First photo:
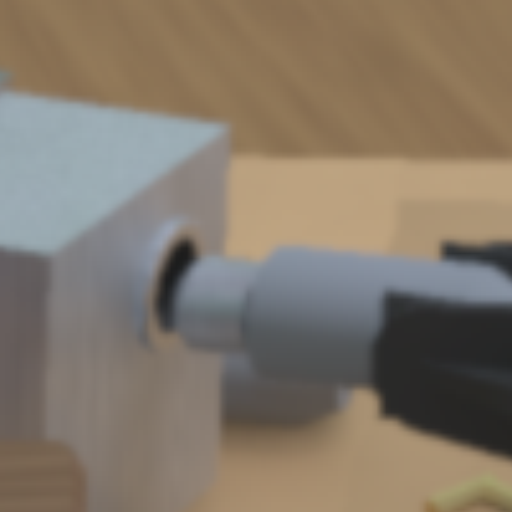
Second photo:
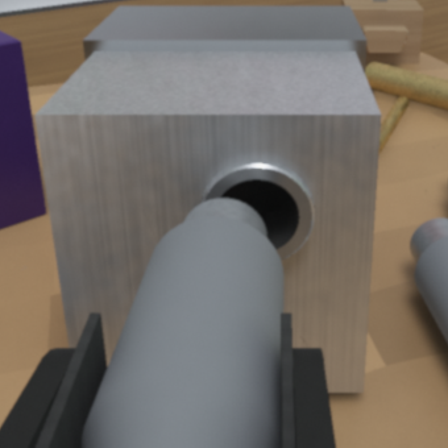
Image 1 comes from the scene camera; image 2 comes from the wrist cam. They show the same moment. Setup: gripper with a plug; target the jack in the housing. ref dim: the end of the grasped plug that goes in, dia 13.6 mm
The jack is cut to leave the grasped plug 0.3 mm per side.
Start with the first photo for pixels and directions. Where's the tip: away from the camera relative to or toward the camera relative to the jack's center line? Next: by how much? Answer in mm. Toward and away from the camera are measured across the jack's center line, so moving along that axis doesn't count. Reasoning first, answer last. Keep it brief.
The first photo: tip at [189, 301], jack at [176, 285]
The second photo: tip at [225, 231], jack at [257, 217]
Let g be the gap along the axis, d the offset away from the first photo's camera, and s the offset downward in the first photo
s ≈ 2.1 mm
In the first photo it looks 2.3 mm out along the axis: 0.91 g + 0.41 d = 2.3
In the second photo it looks -5.0 mm across the axis (right is positive): 0.93 d - 0.36 s = -5.0
Solving: g = 4.6 mm, d = -4.6 mm
Final answer: Toward, 4.6 mm
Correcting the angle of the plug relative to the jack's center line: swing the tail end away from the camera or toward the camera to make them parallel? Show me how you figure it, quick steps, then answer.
Tip at [189, 301]
20 mm back along its center line: [313, 315]
If it were straight, that would be at [314, 322]
The difference has a component of 2.2 px toward the camera
At about 2.63 px/mm, that's 2.2 / 2.63 = 0.8 mm
Its tail end leans asin(0.8 / 20) = 2° that way, so its tip points away from the camera
Final answer: Away
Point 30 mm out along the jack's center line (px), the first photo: [363, 315]
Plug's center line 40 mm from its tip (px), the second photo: [189, 410]
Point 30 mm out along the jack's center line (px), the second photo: [250, 336]
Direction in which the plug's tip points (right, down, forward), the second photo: [0.02, -0.33, 0.95]
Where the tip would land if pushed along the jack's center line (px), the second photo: [227, 217]
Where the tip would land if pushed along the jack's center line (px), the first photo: [160, 297]
